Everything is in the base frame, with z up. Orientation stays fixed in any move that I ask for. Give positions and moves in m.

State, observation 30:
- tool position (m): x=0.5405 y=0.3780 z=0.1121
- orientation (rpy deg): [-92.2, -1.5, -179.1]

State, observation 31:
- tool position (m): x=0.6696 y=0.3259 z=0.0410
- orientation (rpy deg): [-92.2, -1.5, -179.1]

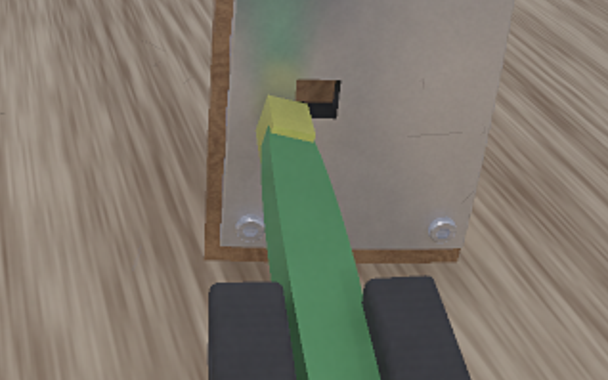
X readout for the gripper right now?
0.6696
